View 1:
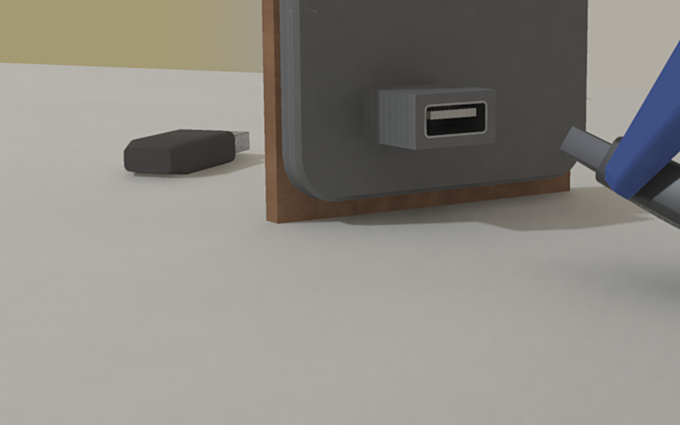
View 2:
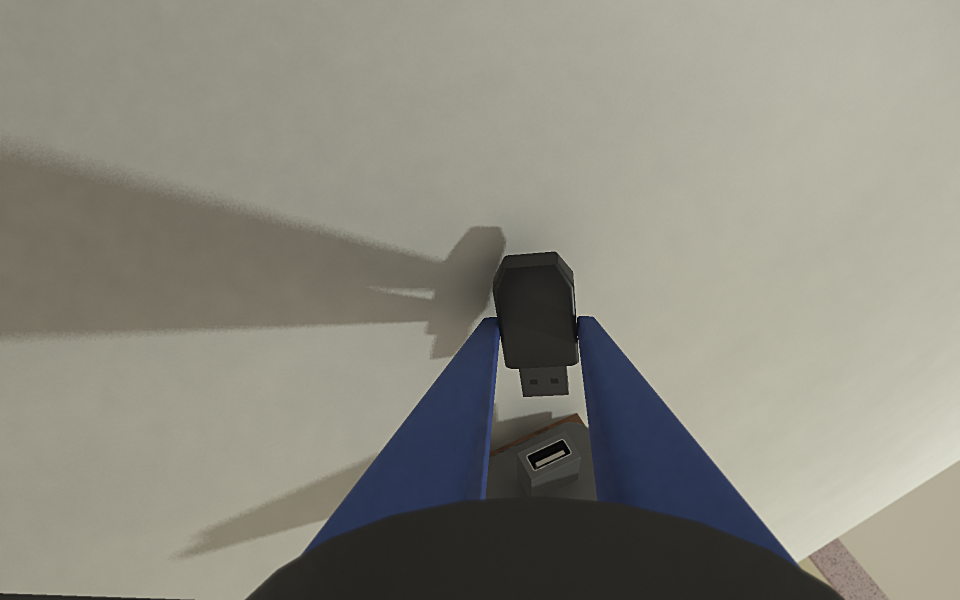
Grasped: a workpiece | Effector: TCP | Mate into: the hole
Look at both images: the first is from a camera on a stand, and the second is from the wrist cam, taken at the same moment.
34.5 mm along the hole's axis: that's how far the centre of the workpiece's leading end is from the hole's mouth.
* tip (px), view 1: (588, 151)
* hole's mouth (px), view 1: (456, 119)
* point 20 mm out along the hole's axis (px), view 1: (527, 129)
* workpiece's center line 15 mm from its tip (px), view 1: (653, 184)
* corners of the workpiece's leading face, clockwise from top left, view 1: (572, 124), (619, 153), (605, 178), (557, 149)
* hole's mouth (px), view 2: (549, 454)
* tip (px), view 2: (545, 390)
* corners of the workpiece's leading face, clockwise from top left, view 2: (523, 385), (568, 383), (569, 395), (523, 397)
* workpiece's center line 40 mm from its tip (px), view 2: (531, 267)
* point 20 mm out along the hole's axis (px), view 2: (551, 422)
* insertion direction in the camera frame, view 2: [0.06, 0.64, 0.77]
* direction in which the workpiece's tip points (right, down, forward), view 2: [0.15, 0.78, 0.61]
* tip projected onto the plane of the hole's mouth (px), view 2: (543, 449)
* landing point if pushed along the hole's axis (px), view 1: (460, 131)
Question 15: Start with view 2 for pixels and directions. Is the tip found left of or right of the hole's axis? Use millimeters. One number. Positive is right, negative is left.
-1.9
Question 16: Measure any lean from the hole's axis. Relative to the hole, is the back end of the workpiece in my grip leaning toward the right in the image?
No
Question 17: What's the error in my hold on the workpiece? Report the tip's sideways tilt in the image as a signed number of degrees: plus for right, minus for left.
7°
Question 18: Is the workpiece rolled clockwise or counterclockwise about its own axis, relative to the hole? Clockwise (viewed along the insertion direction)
clockwise
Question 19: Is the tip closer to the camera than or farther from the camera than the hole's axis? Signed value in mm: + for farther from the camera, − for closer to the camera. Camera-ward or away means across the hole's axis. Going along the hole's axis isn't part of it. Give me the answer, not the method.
1.4
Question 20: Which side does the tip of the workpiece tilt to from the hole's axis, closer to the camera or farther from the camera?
closer
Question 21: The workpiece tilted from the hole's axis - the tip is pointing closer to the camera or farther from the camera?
closer
